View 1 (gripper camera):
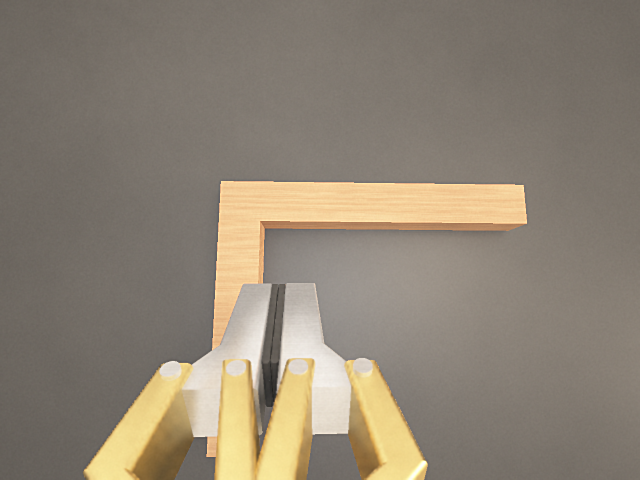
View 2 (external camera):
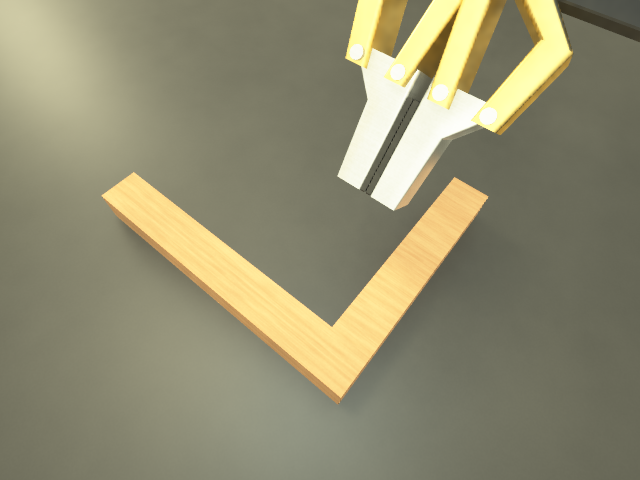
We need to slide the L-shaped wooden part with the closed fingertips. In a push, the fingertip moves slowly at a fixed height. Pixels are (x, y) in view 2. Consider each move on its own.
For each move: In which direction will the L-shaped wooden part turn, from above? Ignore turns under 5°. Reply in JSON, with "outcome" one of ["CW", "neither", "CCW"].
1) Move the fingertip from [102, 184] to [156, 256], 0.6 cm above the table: {"outcome": "CCW"}
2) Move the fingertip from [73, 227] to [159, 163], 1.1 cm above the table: {"outcome": "CW"}
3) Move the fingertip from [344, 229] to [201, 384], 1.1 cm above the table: {"outcome": "neither"}
